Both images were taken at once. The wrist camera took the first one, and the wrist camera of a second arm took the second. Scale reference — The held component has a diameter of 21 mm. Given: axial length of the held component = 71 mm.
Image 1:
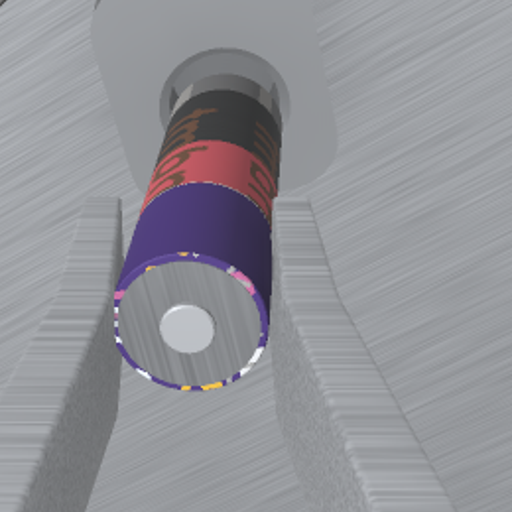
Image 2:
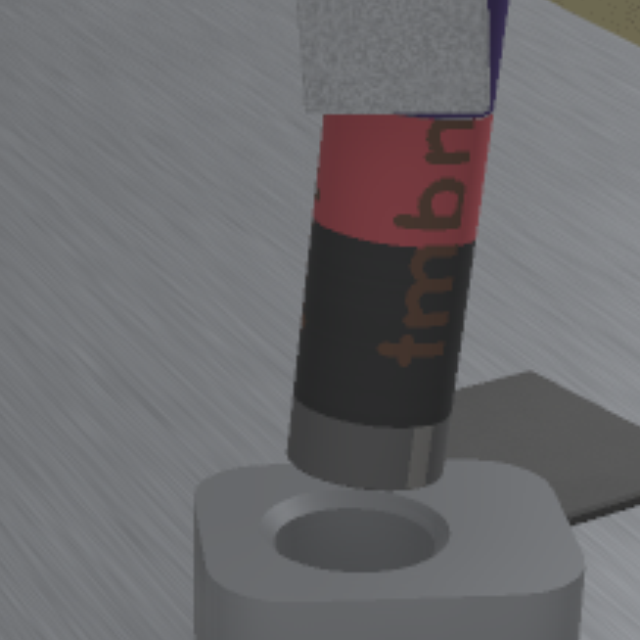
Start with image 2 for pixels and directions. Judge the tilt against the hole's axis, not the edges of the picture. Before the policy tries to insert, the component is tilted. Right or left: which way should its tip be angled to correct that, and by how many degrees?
Right, 5 degrees

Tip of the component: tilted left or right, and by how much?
Left by 5°

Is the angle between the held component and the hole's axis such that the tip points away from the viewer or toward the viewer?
Toward

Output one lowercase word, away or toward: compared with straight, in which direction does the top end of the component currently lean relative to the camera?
away

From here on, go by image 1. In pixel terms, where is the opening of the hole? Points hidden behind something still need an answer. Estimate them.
x=224, y=108

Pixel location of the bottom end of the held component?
x=226, y=125

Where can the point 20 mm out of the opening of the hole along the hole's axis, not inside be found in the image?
x=227, y=156

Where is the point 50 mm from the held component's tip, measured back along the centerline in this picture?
x=202, y=252

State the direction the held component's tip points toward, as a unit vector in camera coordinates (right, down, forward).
[0.10, -0.38, 0.92]

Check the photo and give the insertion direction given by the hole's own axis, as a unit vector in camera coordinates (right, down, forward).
[0.00, -0.45, 0.89]

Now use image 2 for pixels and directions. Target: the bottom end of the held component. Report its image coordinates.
x=364, y=464

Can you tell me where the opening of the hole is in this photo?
x=355, y=529

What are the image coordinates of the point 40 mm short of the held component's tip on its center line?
x=402, y=164

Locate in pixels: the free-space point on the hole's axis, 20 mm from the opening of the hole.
x=359, y=391

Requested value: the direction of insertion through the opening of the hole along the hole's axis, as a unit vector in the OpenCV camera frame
[-0.04, 0.85, 0.53]

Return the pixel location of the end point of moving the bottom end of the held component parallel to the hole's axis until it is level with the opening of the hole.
x=362, y=530

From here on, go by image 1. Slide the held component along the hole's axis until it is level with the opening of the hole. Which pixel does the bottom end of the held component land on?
x=225, y=103
